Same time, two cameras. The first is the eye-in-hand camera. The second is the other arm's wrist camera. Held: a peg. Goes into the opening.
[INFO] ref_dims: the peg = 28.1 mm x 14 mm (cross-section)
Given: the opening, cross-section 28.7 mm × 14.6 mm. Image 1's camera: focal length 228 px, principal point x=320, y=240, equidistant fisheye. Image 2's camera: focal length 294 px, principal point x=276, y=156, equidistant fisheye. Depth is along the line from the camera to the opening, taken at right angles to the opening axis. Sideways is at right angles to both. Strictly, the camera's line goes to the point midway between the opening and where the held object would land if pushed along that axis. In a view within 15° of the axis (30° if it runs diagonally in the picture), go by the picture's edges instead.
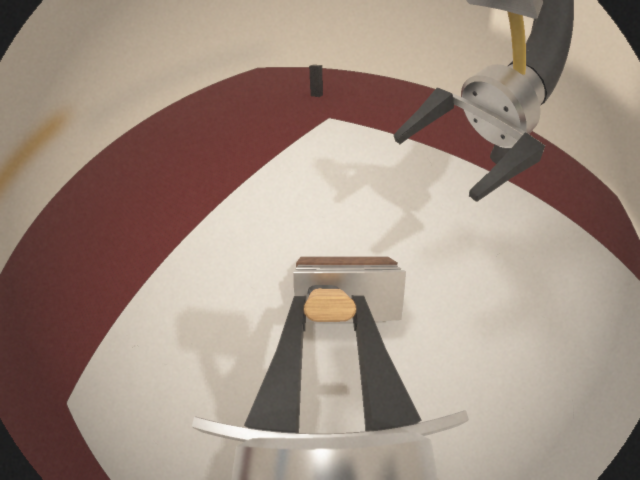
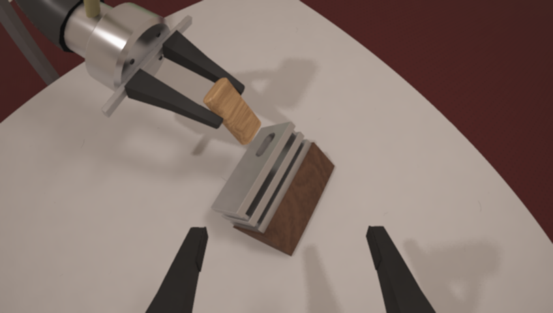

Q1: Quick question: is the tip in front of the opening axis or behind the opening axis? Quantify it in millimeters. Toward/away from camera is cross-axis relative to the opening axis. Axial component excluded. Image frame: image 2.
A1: 4.1 mm in front
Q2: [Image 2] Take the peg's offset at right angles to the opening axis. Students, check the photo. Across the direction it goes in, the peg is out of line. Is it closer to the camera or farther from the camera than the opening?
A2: Closer
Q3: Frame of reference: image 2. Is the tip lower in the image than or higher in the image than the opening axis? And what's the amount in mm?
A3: 1.6 mm lower
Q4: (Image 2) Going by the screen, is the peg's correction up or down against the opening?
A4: The correction is up on the screen.
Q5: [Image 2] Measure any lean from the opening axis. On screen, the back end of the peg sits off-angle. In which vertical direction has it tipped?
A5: Up
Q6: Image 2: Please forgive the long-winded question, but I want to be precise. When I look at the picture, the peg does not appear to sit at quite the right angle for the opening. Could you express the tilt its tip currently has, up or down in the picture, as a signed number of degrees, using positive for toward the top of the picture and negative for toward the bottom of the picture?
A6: -4.7°
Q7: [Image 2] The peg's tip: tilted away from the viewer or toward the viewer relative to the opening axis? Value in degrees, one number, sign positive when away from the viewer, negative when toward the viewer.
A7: 11.5
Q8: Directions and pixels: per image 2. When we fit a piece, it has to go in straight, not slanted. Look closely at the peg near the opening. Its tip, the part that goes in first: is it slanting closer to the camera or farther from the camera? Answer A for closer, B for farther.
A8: B
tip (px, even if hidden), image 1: x=327, y=297
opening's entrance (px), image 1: x=323, y=293
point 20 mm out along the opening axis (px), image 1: x=323, y=301
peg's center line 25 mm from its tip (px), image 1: x=328, y=302
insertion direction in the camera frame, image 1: [0.03, -0.09, 1.00]
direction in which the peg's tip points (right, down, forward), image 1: [0.01, 0.13, 0.99]
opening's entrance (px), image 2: x=265, y=144
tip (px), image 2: x=251, y=133
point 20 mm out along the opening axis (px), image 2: x=250, y=130
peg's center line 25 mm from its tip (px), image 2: x=235, y=114
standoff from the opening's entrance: 19.2 mm
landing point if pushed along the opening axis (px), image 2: x=265, y=147
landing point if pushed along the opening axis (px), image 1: x=327, y=290
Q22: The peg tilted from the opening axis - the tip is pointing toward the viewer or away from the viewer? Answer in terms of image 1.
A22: away
